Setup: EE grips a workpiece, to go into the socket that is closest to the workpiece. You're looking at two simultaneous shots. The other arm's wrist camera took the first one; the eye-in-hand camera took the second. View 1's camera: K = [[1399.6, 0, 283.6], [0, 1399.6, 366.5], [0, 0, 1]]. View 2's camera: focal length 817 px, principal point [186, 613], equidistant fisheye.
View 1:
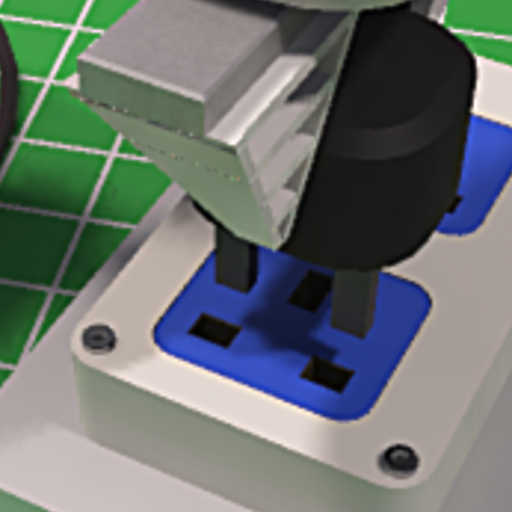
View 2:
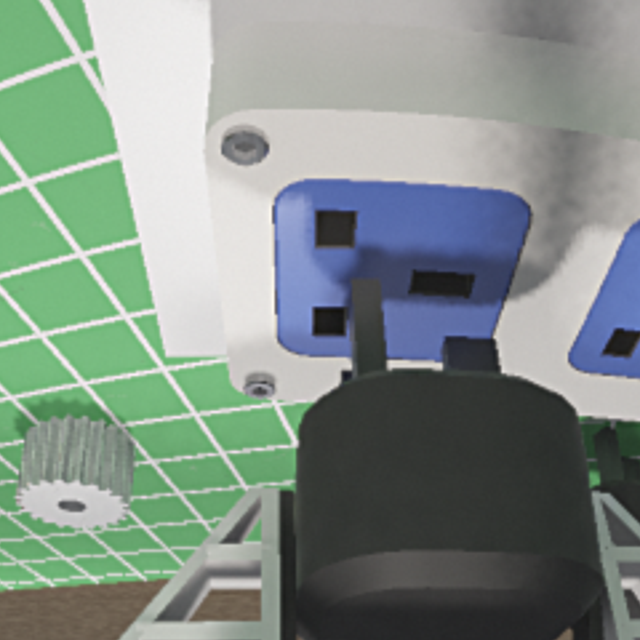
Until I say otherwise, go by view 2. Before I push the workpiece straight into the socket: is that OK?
No. Shift the workpiece 3.1 mm left and 3.0 mm to the near side. Then push it straight in.
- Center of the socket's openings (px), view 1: [294, 317]
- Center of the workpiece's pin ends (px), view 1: [317, 271]
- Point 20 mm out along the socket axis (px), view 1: [298, 235]
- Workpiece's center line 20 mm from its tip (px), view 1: [323, 184]
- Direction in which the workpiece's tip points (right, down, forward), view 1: [-0.04, 0.67, 0.74]
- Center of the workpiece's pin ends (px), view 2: [419, 340]
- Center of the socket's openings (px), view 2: [394, 281]
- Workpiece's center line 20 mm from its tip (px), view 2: [431, 455]
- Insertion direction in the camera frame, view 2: [0.07, -0.95, 0.30]
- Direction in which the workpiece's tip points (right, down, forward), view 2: [0.05, -0.95, 0.31]
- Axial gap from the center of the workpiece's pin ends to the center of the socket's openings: 9.5 mm
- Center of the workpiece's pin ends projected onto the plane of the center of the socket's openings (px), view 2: [414, 292]
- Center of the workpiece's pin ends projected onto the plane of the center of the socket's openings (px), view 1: [314, 309]

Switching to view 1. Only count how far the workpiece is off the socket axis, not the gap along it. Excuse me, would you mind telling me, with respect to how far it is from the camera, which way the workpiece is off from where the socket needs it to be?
Too far from the camera

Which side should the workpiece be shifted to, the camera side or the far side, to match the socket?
The camera side, 2.3 mm.
